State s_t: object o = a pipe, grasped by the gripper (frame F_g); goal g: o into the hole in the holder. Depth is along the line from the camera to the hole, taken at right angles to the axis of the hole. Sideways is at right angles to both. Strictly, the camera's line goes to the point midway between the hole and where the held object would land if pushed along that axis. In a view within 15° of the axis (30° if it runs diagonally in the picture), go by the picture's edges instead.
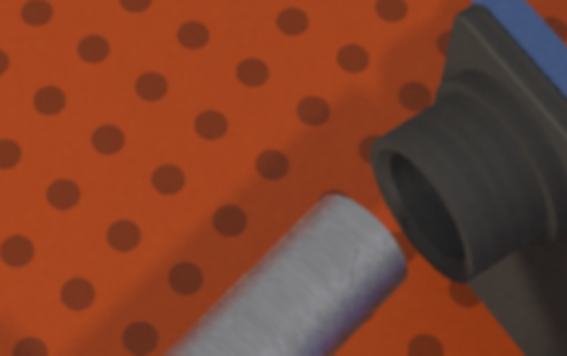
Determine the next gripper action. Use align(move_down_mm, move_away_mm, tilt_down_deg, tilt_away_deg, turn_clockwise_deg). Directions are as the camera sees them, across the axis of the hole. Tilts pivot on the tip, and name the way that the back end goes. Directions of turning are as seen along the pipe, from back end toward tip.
align(1.0, 2.4, -11, 8, 0)
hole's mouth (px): (420, 210)
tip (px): (362, 239)
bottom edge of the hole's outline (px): (455, 264)
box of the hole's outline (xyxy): [382, 156, 459, 265]
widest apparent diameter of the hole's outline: 126 px
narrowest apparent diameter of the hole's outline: 41 px
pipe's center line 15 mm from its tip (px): (299, 303)
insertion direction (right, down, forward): [0.84, -0.44, 0.31]
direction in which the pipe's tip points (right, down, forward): [0.70, -0.53, 0.48]
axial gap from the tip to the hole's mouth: 11.4 mm
